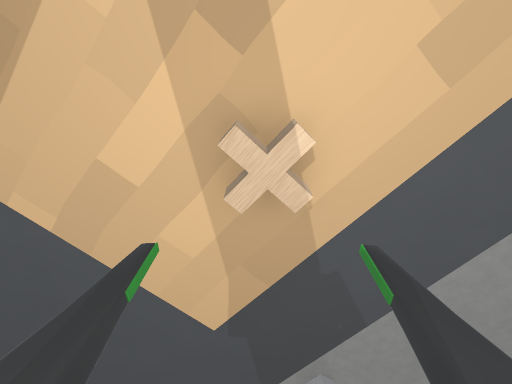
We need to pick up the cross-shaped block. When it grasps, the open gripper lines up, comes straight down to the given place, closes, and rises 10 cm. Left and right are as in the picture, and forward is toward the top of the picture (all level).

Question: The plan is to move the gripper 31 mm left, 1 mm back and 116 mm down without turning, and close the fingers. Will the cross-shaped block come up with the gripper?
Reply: No.

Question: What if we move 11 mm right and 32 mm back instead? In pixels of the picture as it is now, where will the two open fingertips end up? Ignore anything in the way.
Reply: [189, 297] and [370, 299]

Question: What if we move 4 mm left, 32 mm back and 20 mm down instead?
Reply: [172, 270] and [331, 272]

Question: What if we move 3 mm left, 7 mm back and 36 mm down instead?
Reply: [176, 219] and [330, 220]

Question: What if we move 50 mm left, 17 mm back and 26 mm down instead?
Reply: [95, 241] and [253, 242]
